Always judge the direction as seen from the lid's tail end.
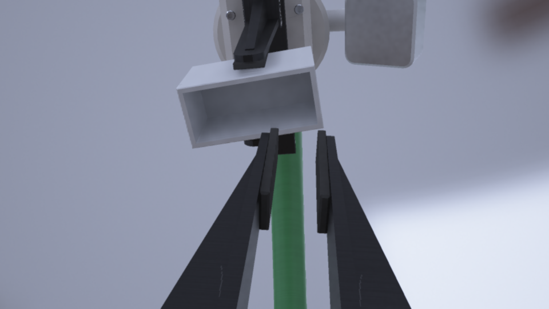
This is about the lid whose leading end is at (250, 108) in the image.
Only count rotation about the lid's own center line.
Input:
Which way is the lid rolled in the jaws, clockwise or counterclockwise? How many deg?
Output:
Clockwise, 5°
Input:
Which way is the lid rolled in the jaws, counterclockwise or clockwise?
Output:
Clockwise
